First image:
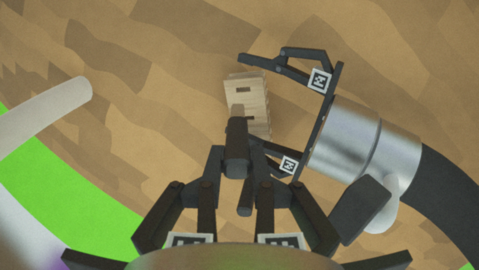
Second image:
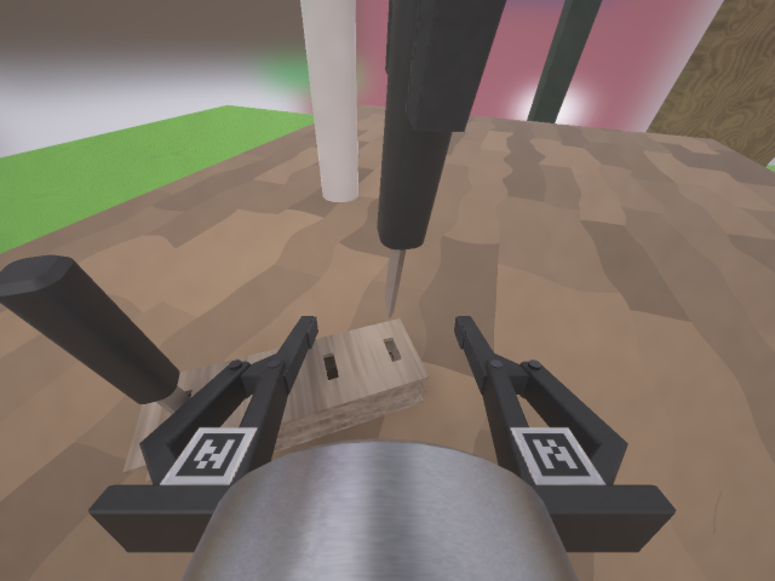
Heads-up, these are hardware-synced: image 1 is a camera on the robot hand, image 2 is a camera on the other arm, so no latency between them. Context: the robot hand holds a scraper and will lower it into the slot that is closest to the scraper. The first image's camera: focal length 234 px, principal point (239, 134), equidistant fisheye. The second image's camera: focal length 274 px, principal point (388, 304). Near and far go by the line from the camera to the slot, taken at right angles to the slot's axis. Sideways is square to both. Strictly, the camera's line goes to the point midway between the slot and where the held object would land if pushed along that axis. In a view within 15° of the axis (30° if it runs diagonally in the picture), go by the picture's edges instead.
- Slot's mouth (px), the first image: (243, 89)
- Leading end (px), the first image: (237, 104)
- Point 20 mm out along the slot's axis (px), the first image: (239, 96)
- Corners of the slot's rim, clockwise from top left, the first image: (235, 87), (250, 86), (250, 91), (236, 92)
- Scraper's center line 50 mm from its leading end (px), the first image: (237, 127)
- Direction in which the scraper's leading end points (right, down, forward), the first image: [0.00, -0.47, 0.88]
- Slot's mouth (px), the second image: (392, 349)
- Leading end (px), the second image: (387, 309)
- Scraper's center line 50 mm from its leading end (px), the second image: (402, 221)
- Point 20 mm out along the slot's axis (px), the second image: (393, 325)
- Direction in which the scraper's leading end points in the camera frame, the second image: [-0.09, 0.57, 0.82]
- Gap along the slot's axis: 32.2 mm
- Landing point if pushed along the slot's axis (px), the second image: (386, 350)
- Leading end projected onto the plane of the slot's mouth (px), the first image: (243, 92)

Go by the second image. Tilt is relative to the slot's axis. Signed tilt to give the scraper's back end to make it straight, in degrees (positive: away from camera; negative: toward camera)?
+10°

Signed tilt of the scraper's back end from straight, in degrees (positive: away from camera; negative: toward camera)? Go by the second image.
-10°

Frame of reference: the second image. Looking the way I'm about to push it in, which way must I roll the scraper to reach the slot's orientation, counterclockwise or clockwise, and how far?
Counterclockwise, 9°.

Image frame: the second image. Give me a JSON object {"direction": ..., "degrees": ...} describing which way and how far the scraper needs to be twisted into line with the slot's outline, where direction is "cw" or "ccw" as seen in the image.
{"direction": "ccw", "degrees": 9}

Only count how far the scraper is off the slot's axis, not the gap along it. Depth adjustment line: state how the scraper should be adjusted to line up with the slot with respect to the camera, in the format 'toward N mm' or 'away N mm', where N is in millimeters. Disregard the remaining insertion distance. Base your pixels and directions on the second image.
away 1.5 mm

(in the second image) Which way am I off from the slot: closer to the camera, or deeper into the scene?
Closer to the camera.

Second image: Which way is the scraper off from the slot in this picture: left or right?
left

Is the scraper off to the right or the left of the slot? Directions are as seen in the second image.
It's off to the left.

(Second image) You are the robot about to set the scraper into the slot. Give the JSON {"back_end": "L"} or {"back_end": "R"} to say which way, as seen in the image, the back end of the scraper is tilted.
{"back_end": "R"}
